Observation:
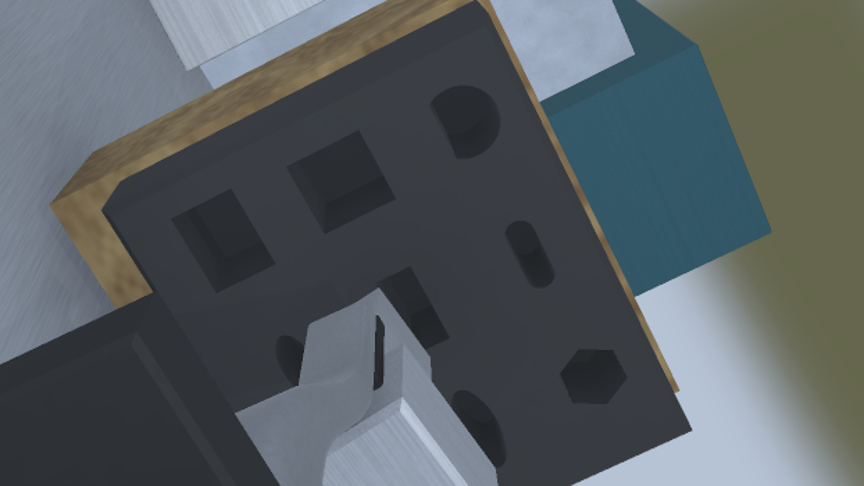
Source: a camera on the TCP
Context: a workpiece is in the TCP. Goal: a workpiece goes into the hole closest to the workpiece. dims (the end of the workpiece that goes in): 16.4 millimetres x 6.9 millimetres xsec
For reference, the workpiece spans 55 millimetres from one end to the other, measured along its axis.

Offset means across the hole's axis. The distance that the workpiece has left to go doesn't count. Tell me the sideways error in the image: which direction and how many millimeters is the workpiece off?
Left, 5 mm

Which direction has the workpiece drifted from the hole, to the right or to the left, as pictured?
It has drifted to the left.

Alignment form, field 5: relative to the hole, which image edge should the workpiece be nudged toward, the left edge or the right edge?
Right edge

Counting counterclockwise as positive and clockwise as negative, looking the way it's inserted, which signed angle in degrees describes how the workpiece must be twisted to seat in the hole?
-7.9°

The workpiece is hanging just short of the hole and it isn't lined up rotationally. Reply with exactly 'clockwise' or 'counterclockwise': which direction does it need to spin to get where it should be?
clockwise

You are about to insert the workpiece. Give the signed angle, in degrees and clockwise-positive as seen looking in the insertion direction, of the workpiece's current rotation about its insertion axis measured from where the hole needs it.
-7.9°

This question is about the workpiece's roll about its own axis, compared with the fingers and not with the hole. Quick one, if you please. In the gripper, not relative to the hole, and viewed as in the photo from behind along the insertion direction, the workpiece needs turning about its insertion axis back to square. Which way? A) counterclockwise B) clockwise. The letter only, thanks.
B

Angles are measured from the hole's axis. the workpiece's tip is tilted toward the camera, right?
no

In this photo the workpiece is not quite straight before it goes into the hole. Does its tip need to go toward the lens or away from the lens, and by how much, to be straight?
Toward the lens, 4.6°

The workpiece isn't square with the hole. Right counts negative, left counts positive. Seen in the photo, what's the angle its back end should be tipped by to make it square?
-3.6°
